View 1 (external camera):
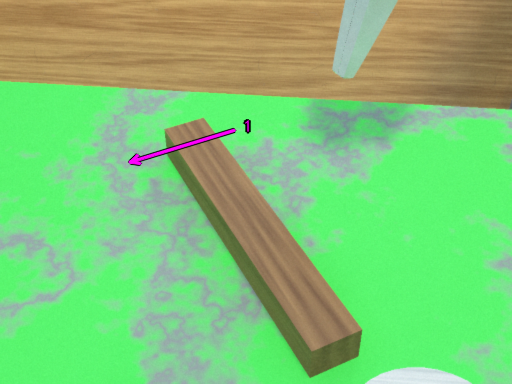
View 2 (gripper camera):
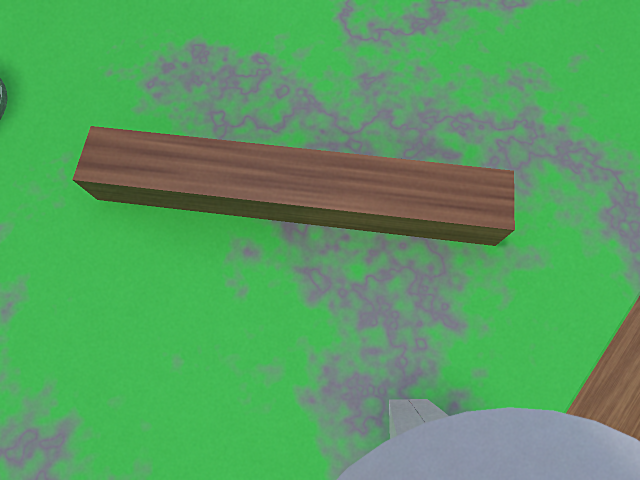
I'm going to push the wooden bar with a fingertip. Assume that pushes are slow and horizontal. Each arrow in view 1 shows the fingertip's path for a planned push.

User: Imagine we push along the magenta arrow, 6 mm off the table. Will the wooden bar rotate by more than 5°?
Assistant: Yes
